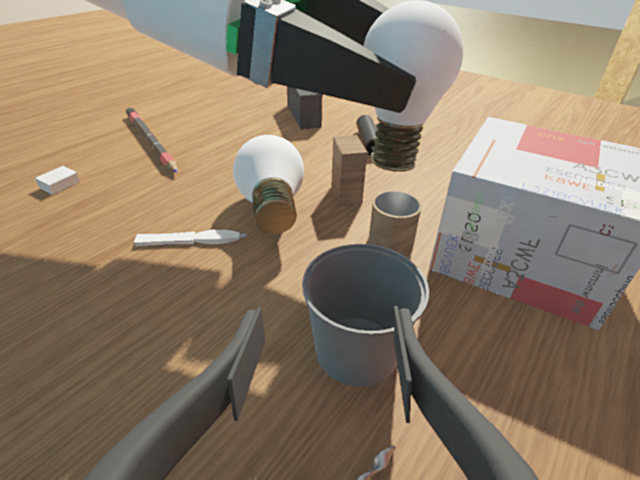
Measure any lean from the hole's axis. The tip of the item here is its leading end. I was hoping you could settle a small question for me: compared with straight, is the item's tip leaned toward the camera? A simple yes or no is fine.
Yes

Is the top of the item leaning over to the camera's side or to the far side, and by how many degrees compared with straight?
To the far side, 6.5 degrees.

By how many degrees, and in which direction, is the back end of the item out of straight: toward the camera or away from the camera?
6.5°, away from the camera

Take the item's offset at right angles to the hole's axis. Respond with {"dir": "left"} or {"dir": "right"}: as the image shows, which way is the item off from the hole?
{"dir": "left"}

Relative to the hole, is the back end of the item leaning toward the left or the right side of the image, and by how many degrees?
Toward the right side, 1.6 degrees

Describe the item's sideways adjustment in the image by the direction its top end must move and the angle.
Left, 1.6°

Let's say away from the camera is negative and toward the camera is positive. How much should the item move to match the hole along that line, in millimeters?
-2.0 mm

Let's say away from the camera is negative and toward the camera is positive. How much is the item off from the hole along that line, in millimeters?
+2.0 mm

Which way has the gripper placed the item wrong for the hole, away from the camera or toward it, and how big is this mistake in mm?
Toward the camera, 2.0 mm.
